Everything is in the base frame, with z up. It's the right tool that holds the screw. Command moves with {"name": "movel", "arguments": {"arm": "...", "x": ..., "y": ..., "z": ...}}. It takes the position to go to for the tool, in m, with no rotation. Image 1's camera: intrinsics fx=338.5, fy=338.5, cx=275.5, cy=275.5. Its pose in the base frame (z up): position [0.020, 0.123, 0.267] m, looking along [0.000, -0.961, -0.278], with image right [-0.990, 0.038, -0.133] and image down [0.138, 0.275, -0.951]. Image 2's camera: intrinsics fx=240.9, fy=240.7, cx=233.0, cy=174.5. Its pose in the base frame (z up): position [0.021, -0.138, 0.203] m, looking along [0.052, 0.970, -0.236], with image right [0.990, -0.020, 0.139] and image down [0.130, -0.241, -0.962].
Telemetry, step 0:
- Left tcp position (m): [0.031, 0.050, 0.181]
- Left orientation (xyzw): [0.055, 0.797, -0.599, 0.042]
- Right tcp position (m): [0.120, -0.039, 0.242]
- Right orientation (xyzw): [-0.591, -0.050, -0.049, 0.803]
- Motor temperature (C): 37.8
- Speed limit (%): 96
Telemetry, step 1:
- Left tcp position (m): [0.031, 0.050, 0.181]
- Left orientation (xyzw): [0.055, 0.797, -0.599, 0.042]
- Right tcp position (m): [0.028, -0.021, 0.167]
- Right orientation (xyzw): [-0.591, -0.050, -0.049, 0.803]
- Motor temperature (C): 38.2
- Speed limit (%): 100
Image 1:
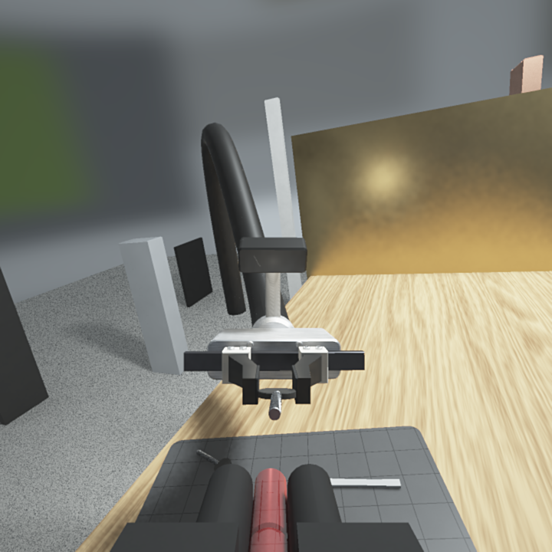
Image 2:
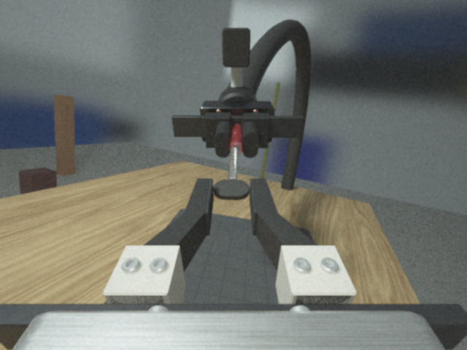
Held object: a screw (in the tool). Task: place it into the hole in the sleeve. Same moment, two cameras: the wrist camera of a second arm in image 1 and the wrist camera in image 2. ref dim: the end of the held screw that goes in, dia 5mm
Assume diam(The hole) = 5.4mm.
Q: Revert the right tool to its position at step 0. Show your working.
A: Now at [0.028, -0.021, 0.167]
Move by [0.092, -0.018, 0.075]
x: 0.028 + 0.092 = 0.120
y: -0.021 - 0.018 = -0.039
z: 0.167 + 0.075 = 0.242
Answer: {"name": "movel", "arguments": {"arm": "right", "x": 0.120, "y": -0.039, "z": 0.242}}
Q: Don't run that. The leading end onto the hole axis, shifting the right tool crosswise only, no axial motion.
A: {"name": "movel", "arguments": {"arm": "right", "x": 0.031, "y": -0.018, "z": 0.157}}
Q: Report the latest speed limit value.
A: 100%
